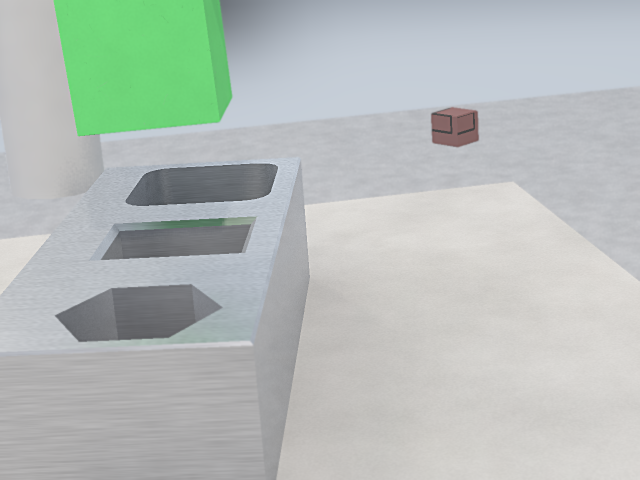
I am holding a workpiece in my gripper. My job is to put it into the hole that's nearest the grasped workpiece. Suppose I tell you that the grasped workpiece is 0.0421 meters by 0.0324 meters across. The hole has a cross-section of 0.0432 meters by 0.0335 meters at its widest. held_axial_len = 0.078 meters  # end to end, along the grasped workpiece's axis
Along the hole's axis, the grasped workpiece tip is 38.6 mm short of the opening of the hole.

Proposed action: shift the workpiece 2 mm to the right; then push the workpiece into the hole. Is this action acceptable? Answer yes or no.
No. Tilt the workpiece's top 3° to the right, pivoting on its tip. Then make that move, and push it straight in.
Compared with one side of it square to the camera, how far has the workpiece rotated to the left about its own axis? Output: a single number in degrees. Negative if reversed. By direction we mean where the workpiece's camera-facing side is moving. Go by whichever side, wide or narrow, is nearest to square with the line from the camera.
+12
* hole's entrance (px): x=176, y=237
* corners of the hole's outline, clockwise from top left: x=119, y=225, x=250, y=218, x=239, y=251, x=96, y=258
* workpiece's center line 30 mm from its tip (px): x=142, y=17
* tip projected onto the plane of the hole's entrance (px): x=171, y=238
